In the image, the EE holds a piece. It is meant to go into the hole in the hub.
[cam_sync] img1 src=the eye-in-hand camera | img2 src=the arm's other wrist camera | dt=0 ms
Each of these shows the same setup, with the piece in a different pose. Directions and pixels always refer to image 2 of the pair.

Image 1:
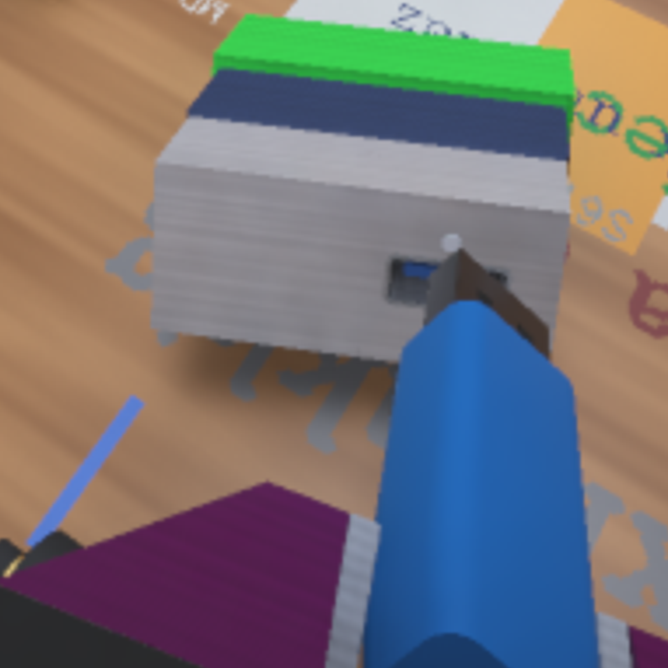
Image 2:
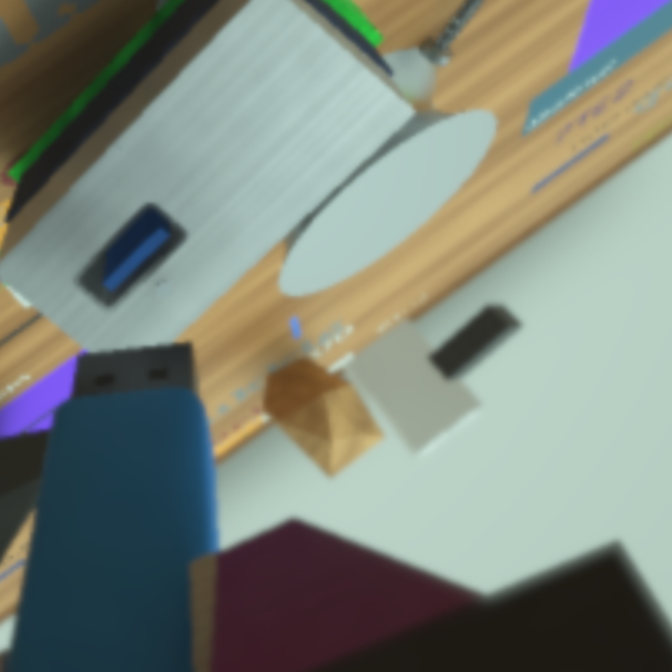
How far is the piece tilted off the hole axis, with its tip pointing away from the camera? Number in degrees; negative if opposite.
0
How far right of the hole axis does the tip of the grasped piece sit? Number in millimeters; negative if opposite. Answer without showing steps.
2
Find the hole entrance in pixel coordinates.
(129, 258)
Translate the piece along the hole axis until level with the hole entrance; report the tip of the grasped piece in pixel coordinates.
(140, 313)
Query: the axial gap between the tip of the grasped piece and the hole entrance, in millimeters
11

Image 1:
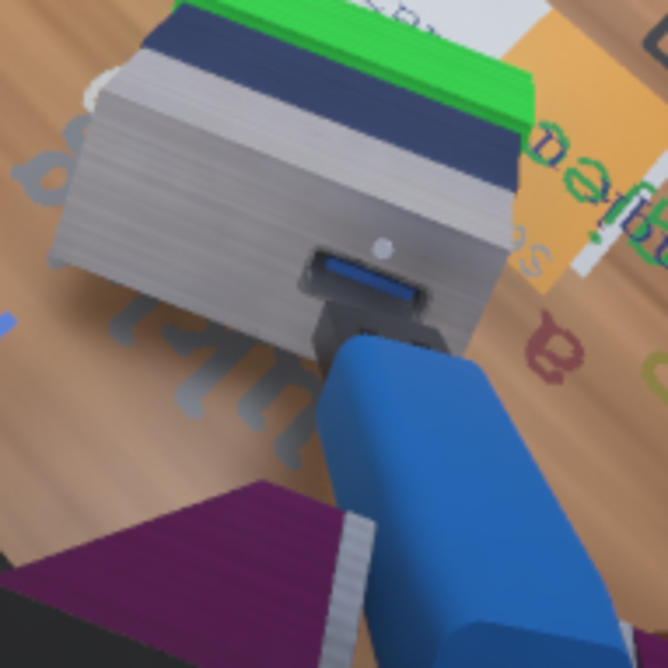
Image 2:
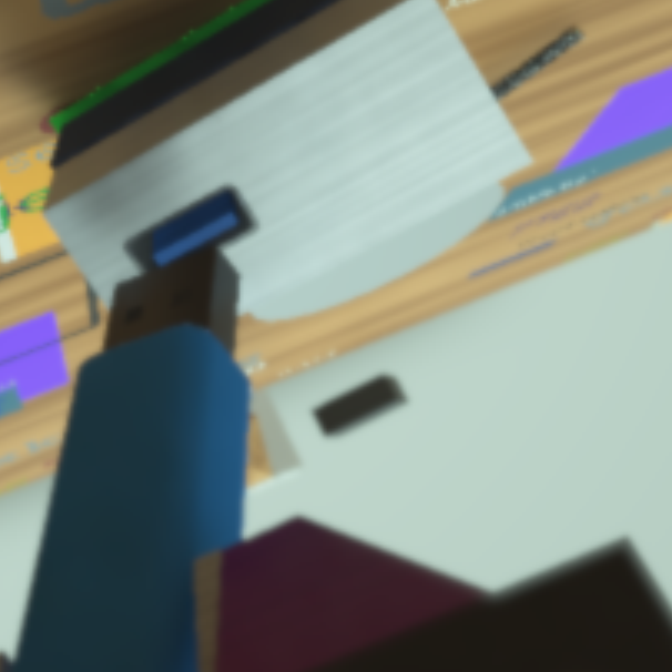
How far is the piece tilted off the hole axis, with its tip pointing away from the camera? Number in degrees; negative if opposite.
-18
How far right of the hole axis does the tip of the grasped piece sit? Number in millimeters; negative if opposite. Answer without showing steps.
-2
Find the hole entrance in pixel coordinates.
(190, 235)
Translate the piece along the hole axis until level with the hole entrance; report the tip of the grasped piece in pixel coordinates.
(175, 247)
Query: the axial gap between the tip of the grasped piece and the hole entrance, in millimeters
7
